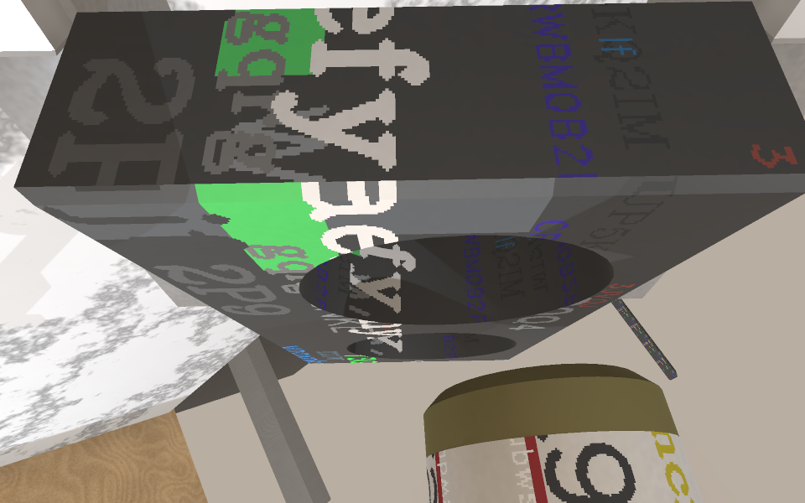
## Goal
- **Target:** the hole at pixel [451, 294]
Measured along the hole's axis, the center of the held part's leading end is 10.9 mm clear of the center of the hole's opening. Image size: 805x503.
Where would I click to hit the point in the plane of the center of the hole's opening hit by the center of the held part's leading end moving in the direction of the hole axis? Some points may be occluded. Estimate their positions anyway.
(523, 313)

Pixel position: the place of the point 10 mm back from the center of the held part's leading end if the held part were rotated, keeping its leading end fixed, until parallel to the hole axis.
(543, 477)

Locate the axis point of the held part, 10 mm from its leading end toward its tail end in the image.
(550, 477)

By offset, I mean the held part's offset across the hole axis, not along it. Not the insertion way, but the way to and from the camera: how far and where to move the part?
12.9 mm closer to the camera

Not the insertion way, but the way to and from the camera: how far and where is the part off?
12.9 mm too far from the camera

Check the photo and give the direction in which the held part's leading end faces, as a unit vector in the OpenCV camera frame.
[-0.05, -0.85, 0.53]

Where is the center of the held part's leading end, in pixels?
(533, 393)

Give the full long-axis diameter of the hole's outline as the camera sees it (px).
315 px

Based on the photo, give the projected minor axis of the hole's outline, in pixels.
88 px

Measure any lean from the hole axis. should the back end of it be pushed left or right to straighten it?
left

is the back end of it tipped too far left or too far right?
right

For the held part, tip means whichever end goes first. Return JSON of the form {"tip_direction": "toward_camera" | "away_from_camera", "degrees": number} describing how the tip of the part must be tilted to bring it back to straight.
{"tip_direction": "toward_camera", "degrees": 10}

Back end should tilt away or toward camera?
away
